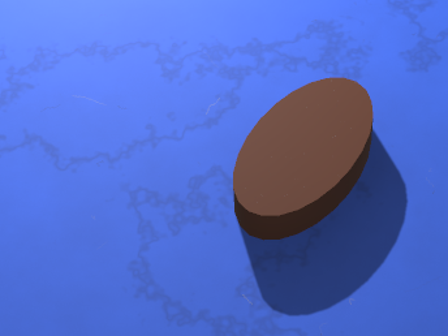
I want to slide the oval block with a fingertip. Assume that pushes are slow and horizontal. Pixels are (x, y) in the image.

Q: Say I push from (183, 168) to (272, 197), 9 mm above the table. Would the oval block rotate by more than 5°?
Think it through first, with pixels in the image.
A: In the image, it goes mostly right.
The center of mass is at (304, 156).
The push's line passes below the center of mass.
Pushing right, below the center of mass, turns it counterclockwise.
Answer: Yes
